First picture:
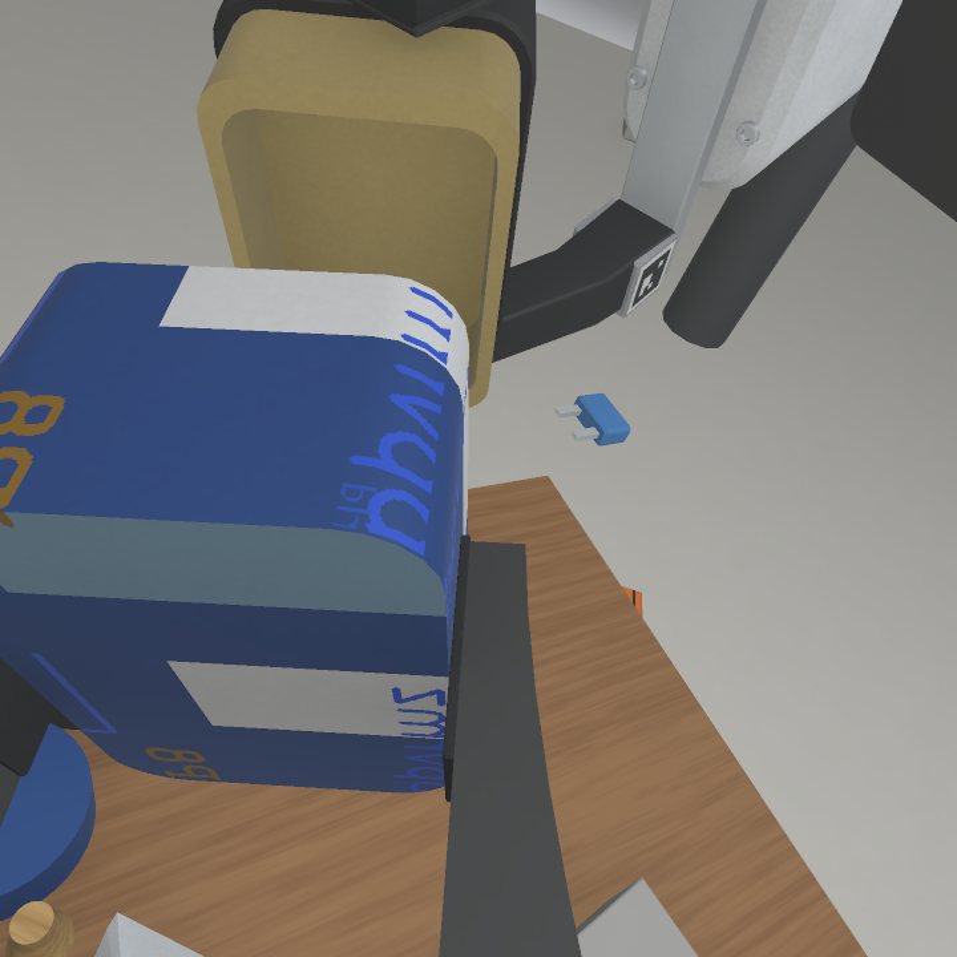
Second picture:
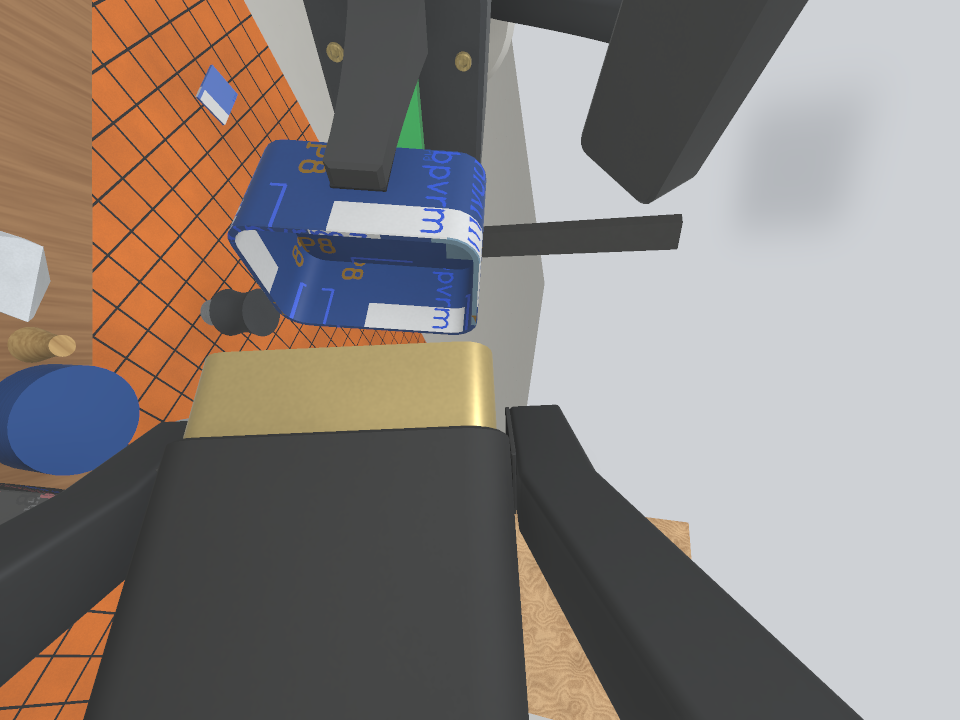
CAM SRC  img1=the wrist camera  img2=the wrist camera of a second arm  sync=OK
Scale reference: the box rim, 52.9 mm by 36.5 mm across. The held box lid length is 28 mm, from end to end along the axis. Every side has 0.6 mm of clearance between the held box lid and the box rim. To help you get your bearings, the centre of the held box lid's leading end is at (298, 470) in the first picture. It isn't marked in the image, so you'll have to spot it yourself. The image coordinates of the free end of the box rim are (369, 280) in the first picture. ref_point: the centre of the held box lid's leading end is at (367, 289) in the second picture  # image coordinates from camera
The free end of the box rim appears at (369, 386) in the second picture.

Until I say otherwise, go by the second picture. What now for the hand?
Swing the held box lid's back end 5.4° left, pivoting on its leading end. Turn it 3.6° clockwise, as seen from its back end. Shift the held box lid 2.5 mm right and 6.1 mm towards the camera. Then push it straight on.
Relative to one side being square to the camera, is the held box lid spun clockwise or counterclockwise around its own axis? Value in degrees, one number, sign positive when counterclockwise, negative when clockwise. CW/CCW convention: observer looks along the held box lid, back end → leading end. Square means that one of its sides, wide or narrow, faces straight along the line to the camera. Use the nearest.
-18.4
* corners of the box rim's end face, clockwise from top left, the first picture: (185, 74), (525, 106), (485, 411), (267, 394)
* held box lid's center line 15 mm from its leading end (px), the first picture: (269, 577)
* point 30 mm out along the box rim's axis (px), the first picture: (337, 458)
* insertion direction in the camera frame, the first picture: [0.04, -0.83, 0.56]
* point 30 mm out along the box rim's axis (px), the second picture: (378, 274)
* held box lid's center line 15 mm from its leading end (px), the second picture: (377, 245)
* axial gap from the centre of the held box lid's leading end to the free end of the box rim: 29.3 mm
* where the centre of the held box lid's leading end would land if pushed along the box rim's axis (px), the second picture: (356, 396)
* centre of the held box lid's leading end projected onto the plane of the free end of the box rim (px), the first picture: (334, 300)
